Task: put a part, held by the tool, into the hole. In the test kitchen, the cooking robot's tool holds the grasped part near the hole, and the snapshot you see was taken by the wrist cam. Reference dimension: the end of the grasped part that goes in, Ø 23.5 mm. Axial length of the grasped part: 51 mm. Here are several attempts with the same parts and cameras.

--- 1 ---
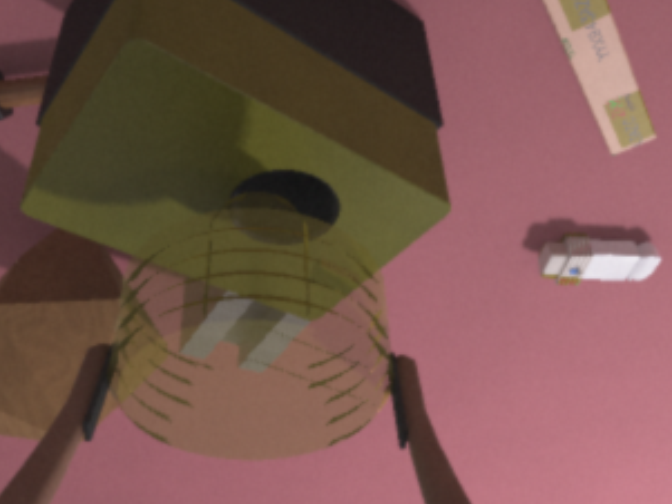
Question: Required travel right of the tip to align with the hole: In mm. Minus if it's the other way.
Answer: 6.2
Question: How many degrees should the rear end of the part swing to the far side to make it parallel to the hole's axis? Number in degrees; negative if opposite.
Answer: 3
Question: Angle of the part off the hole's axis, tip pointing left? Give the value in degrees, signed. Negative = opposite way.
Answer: -1
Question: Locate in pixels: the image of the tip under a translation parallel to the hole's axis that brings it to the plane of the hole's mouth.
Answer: (259, 208)

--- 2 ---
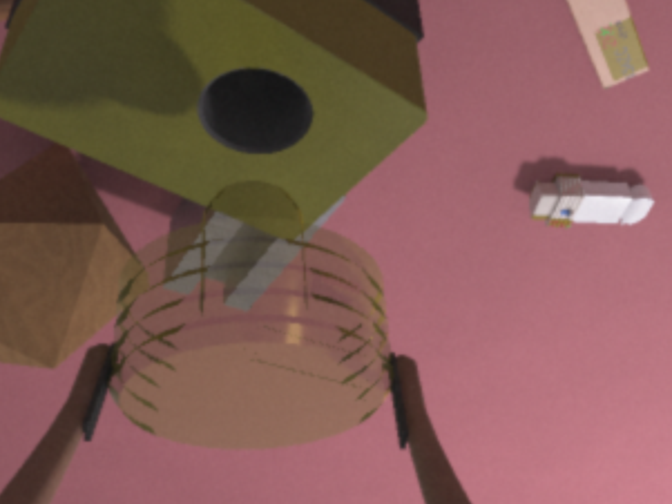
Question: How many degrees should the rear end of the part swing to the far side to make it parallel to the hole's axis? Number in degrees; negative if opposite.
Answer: -3
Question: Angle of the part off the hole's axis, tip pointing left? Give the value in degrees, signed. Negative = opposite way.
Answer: 2
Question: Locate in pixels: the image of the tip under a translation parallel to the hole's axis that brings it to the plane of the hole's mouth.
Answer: (255, 145)

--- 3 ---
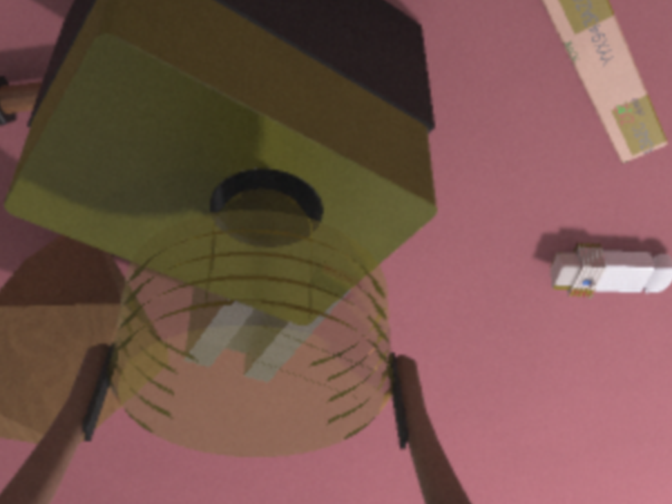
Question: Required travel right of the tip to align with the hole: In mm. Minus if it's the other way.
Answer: 0.7
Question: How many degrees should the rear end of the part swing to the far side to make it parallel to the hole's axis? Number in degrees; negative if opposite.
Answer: -1
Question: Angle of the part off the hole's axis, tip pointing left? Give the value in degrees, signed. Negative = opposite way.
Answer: 0
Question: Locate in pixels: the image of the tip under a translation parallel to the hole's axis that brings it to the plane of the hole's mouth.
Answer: (264, 208)

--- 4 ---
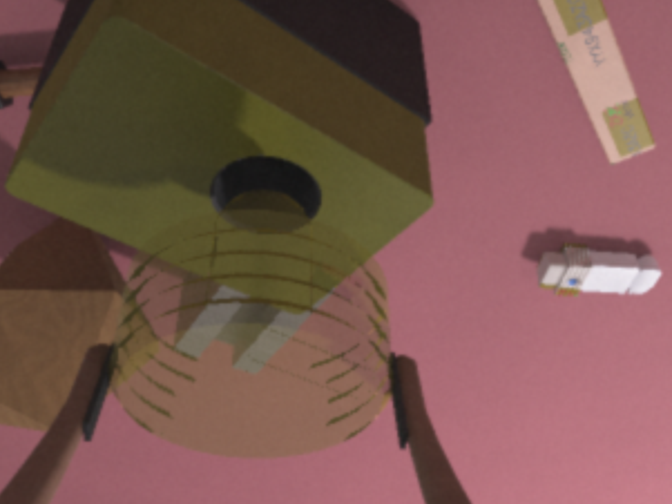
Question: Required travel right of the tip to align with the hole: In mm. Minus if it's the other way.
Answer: 0.0
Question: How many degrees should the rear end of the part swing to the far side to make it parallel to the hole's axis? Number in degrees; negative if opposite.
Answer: 0
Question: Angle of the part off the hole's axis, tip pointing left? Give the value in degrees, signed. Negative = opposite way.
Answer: 0
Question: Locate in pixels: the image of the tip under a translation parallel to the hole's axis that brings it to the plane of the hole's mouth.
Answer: (266, 197)

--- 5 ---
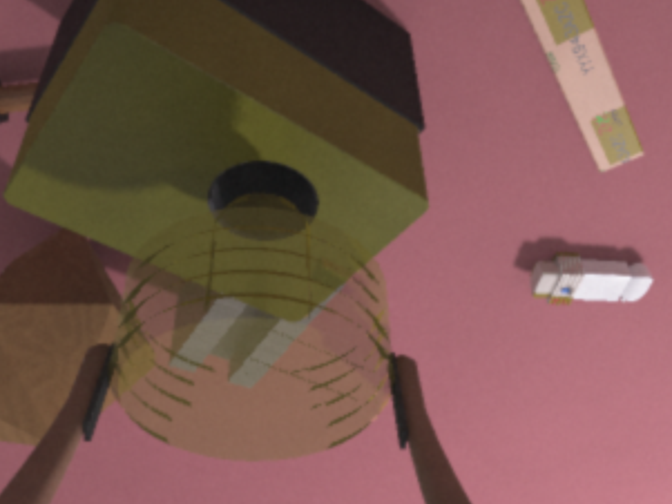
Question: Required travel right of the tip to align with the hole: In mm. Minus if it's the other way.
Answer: 0.0
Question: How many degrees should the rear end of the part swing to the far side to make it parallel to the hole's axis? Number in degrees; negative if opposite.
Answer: 0
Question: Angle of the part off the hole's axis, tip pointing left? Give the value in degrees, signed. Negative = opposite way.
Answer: 0
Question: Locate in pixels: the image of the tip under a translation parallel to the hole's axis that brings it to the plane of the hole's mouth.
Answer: (263, 200)

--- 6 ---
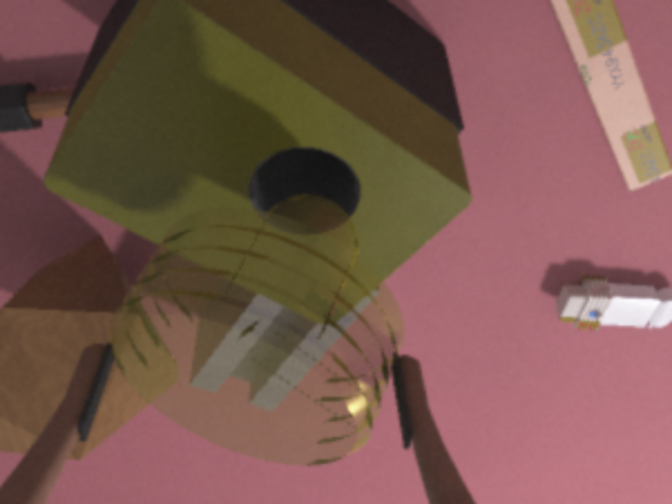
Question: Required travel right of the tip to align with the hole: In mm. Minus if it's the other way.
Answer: -3.3
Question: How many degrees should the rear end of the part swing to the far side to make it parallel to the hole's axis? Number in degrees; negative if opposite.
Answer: -8
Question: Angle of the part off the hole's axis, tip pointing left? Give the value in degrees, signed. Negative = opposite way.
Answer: -20
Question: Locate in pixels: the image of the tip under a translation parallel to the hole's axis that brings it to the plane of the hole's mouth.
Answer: (318, 199)

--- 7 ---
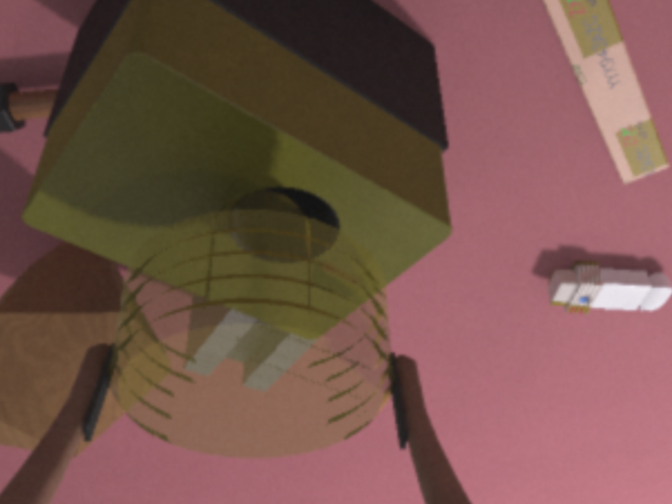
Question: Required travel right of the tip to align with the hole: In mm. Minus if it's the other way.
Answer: 5.6
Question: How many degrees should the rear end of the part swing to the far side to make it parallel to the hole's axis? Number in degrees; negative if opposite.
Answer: 0
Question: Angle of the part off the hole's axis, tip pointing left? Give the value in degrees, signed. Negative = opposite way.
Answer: 1
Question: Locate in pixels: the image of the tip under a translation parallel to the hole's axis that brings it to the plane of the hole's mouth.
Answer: (261, 216)

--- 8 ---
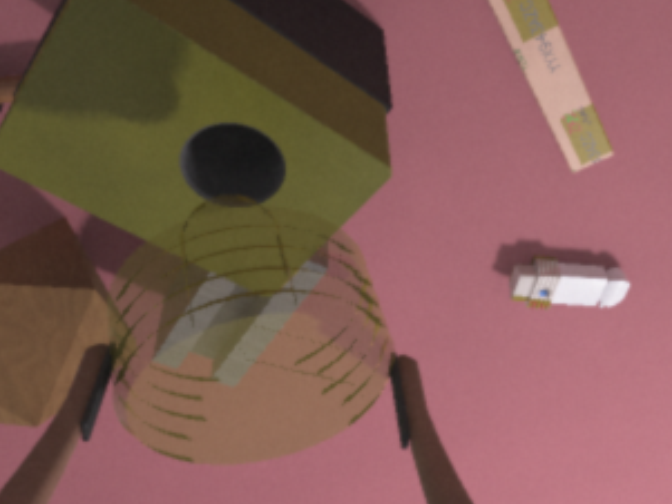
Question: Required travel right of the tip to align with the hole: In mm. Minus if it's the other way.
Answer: -0.3
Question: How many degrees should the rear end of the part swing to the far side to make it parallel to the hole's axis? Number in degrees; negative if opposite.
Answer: -2
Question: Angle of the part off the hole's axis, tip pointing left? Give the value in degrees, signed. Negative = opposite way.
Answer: 13
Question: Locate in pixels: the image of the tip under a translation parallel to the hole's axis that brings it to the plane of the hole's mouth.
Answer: (234, 166)
